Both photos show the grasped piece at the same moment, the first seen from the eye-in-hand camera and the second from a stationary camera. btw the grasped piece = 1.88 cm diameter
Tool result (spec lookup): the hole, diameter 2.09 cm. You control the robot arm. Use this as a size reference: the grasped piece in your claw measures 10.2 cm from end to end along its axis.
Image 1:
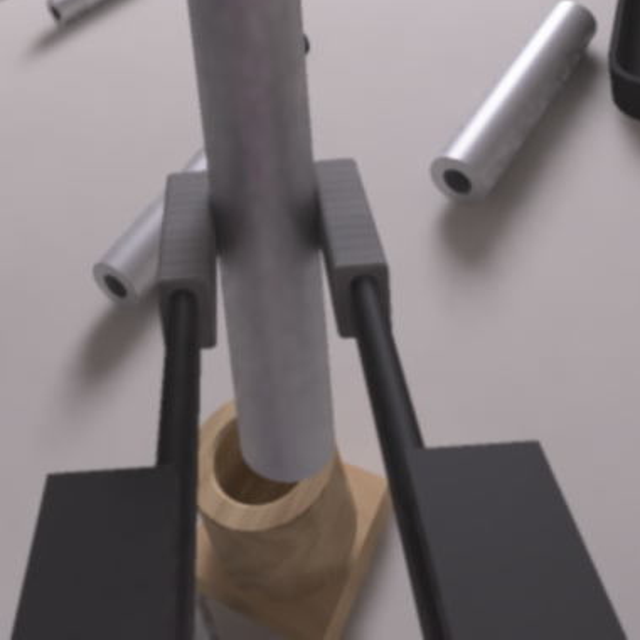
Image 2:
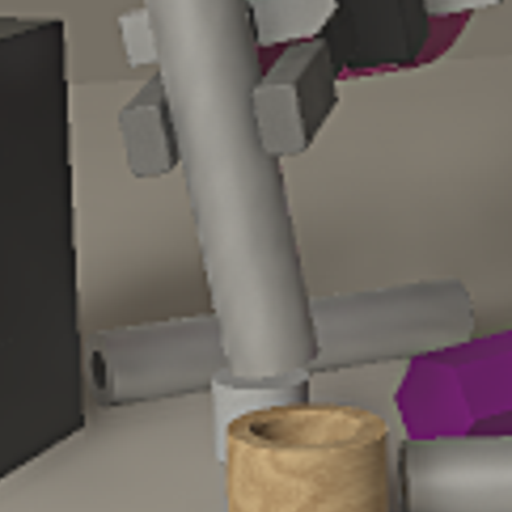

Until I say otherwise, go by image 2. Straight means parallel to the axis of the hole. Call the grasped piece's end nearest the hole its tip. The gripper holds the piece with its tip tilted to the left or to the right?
The tip is tilted to the right.
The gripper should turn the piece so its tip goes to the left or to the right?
So the tip goes to the left.
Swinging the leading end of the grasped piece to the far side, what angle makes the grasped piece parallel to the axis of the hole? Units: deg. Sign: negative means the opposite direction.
-4
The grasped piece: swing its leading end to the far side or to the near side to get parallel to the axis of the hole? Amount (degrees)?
4° to the near side
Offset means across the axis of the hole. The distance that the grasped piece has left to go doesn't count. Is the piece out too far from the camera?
Yes
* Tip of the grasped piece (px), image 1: [287, 440]
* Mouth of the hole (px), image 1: [259, 454]
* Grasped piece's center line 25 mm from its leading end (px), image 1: [277, 336]
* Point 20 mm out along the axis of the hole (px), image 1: [235, 388]
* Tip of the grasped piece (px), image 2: [273, 359]
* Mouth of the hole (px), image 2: [306, 426]
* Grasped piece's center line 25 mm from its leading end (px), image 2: [248, 242]
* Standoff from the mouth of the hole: 11.6 mm
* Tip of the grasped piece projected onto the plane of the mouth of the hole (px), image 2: [274, 414]
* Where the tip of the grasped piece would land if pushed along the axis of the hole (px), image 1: [300, 479]
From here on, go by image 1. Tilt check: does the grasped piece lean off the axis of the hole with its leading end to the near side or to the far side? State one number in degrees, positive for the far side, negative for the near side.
-4
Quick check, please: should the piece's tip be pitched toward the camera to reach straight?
No
